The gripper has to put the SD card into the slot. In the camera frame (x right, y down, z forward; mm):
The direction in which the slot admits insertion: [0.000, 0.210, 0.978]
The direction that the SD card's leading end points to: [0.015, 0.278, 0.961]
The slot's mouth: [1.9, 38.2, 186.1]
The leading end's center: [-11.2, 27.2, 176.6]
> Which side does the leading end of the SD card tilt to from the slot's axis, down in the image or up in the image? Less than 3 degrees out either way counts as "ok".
Down
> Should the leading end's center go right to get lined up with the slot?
Yes
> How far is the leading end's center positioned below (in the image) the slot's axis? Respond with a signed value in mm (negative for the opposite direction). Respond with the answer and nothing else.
-8.7
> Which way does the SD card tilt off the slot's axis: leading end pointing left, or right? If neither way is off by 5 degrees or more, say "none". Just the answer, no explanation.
none
